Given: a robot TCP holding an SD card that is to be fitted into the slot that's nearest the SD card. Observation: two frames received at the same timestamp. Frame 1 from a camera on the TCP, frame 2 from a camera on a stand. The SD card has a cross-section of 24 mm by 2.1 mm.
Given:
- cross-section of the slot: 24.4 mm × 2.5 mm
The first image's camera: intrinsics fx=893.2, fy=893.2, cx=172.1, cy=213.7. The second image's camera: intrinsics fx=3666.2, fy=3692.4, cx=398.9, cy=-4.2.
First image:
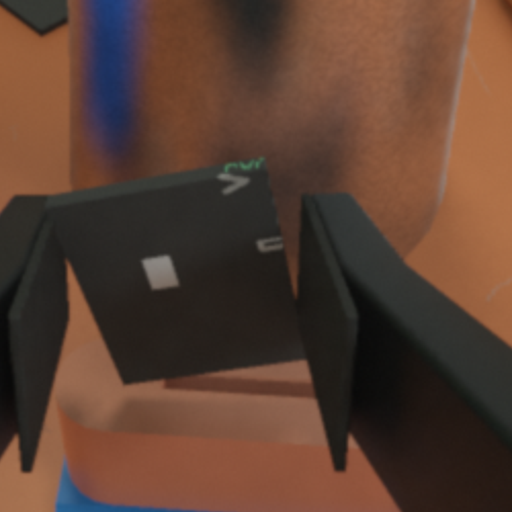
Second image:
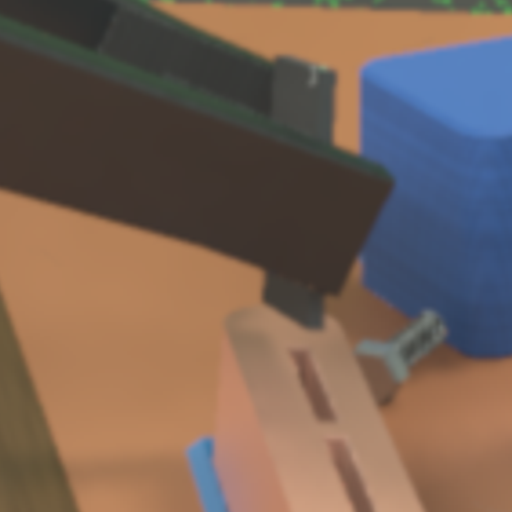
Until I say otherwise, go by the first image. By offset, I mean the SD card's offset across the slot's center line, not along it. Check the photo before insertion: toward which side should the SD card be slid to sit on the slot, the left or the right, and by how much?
The right, 5.3 mm
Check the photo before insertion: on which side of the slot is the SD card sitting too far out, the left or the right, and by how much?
The left, 5.3 mm
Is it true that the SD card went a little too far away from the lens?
No
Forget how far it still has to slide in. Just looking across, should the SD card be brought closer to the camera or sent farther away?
farther away
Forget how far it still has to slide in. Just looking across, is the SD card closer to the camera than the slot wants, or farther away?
closer
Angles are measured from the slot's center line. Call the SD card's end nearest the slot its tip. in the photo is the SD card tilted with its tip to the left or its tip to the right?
right
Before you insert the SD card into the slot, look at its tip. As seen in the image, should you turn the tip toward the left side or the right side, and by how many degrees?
The left side, 13 degrees
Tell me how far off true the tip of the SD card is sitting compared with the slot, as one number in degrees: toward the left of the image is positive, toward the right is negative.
-13°
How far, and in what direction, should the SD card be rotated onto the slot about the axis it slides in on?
4 degrees clockwise
